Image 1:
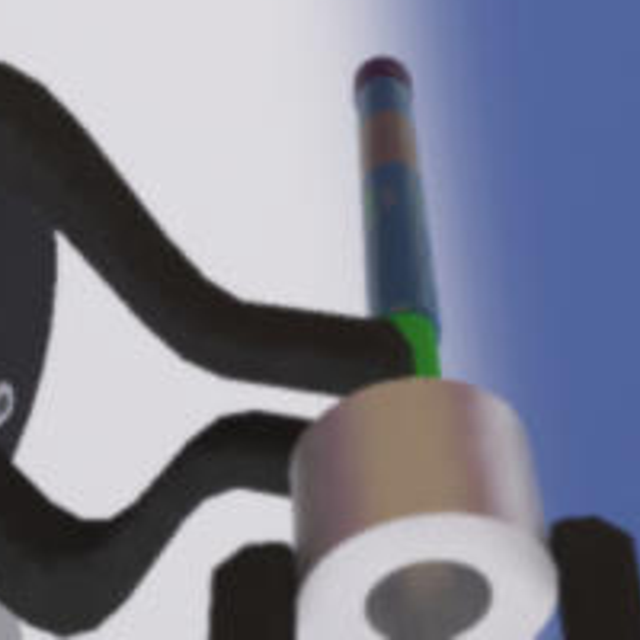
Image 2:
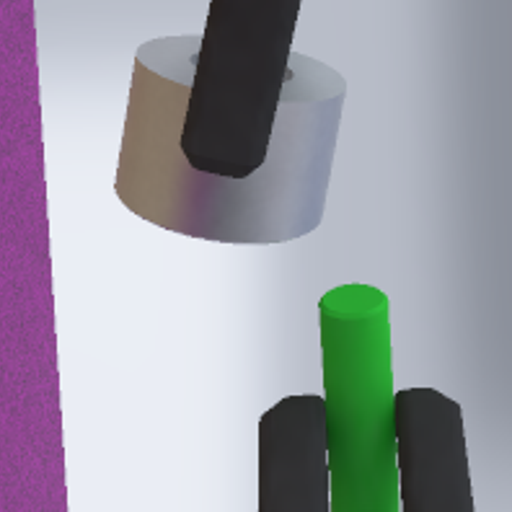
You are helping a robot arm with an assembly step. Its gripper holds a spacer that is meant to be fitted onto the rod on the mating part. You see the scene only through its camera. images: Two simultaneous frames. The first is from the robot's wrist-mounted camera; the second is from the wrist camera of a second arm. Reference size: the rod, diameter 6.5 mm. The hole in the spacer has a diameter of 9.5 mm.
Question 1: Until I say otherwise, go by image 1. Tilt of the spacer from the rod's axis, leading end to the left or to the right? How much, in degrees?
2° left

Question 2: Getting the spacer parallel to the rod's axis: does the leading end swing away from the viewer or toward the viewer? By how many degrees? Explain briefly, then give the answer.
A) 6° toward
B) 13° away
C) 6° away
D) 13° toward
If it were straight, the spacer would be seen about 37° from end-on
It's seen about 50° from end-on
Its rear end leans 50 - 37 = 13° away from the viewer, so its leading end points toward the viewer
=> B

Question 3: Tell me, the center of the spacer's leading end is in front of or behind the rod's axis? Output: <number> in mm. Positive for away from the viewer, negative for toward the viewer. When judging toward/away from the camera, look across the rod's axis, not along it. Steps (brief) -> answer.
Image 1: leading end at (410, 461), rod at (419, 497)
Image 2: leading end at (218, 200), rod at (353, 298)
Let g be the gap along the axis, d the offset away from image 1's camera, and s the offset to the right in image 1
s ≈ -0.5 mm
In image 1 it looks -2.8 mm out along the axis: 0.62 g + 0.79 d = -2.8
In image 2 it looks 9.1 mm out along the axis: 0.89 g + 0.45 s = 9.1
Solving: g = 10.5 mm, d = -11.8 mm
=> -11.8
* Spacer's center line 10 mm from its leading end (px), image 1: (424, 570)
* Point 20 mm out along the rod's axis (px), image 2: (341, 90)
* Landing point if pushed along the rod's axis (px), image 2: (226, 307)
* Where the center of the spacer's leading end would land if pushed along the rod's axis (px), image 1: (403, 383)
